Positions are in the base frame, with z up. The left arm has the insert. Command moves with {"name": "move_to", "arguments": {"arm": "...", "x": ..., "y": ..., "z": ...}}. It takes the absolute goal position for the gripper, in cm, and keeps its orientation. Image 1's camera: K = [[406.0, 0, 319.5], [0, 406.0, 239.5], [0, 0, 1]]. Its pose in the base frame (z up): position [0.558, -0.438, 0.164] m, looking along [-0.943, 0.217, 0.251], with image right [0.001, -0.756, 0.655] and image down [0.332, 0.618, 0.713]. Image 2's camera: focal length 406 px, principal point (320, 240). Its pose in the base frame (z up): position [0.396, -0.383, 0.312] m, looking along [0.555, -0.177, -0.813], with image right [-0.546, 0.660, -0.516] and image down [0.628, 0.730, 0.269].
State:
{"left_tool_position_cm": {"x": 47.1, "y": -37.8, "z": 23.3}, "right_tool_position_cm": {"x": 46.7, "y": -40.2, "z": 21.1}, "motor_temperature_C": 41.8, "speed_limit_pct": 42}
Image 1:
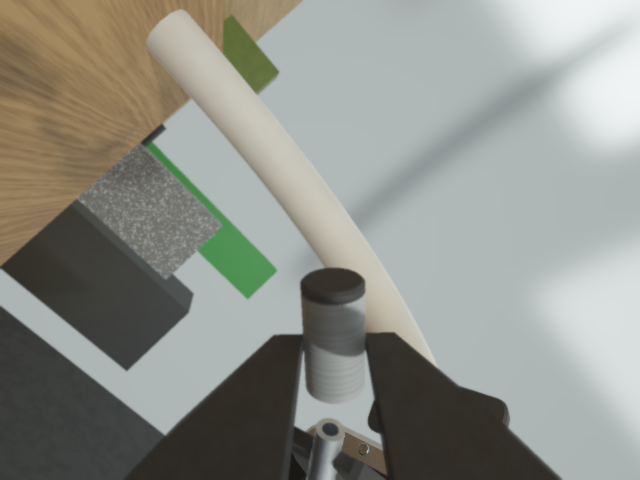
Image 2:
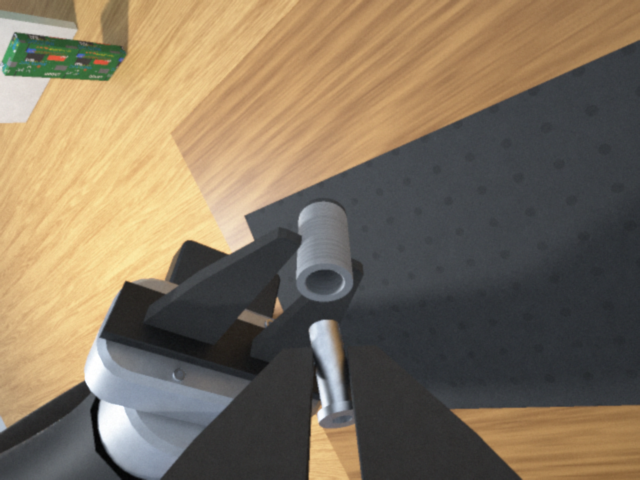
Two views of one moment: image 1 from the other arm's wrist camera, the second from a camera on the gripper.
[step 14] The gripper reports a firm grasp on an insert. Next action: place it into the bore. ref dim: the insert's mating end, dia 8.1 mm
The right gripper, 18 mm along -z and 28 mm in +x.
{"name": "move_to", "arguments": {"arm": "right", "x": 49.5, "y": -40.2, "z": 19.3}}
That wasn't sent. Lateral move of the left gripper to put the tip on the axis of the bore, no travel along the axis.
{"name": "move_to", "arguments": {"arm": "left", "x": 46.8, "y": -37.9, "z": 23.4}}
